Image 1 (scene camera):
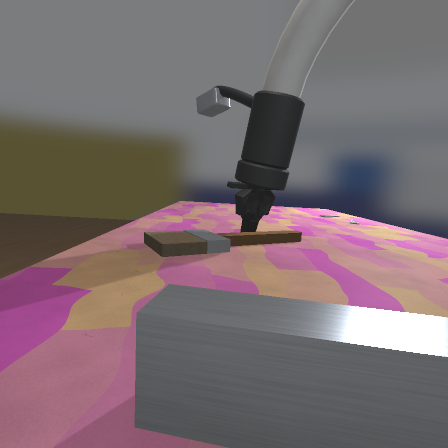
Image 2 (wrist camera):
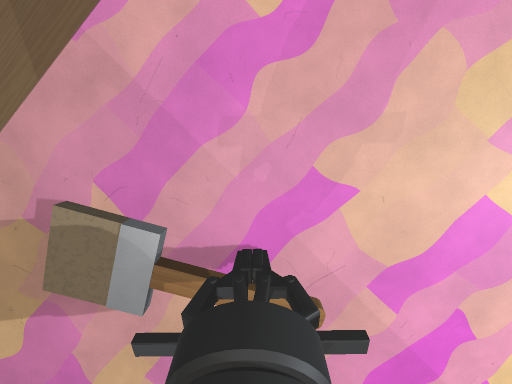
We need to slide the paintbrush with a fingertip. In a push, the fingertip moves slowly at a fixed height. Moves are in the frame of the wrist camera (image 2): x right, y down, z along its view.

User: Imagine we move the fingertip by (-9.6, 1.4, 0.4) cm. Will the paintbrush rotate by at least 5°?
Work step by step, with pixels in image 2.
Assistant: The push goes from (252, 255) to (118, 273).
In image 2, it goes mostly left.
The center of mass is at (154, 271).
The push's line passes through the center of mass.
Pushing left, through the center of mass, slides it with almost no turn.
Answer: No

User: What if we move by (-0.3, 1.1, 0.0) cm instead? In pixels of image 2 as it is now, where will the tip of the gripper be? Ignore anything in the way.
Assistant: (247, 272)

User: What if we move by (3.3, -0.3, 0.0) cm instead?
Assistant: (300, 251)

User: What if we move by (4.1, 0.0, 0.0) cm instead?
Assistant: (311, 255)
